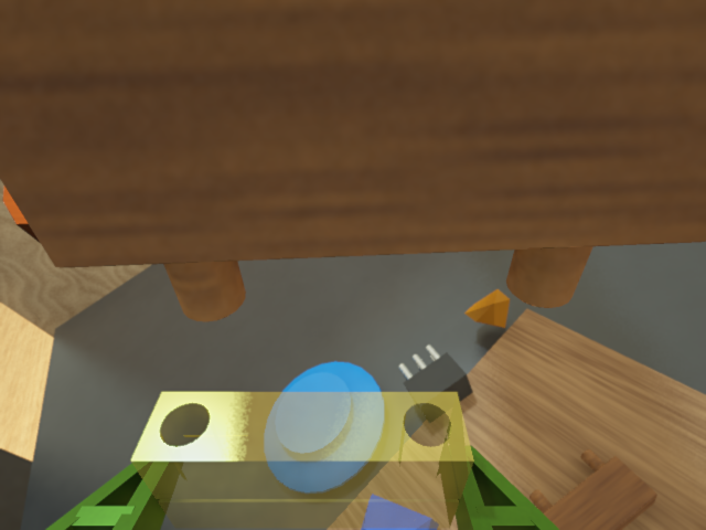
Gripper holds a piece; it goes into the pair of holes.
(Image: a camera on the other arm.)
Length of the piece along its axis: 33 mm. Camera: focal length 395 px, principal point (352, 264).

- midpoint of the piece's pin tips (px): (376, 296)
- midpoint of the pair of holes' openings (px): (306, 423)
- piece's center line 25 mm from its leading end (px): (378, 45)
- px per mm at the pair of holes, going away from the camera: 6.1
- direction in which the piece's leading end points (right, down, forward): [0.03, 0.79, 0.61]
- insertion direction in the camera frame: [0.00, 0.80, 0.60]
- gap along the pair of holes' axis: 24.9 mm
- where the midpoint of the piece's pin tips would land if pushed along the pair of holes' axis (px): (370, 421)
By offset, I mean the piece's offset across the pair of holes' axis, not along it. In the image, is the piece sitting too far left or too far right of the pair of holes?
Right
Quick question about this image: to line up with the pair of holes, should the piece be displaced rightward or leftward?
It should be displaced leftward.
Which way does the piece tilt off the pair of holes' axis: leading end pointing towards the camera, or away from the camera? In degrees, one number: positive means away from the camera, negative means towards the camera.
+1
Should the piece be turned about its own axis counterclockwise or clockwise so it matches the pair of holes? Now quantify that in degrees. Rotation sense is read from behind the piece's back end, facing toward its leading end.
clockwise, 1°
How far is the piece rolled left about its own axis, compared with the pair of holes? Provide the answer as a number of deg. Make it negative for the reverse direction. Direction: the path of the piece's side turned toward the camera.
-1
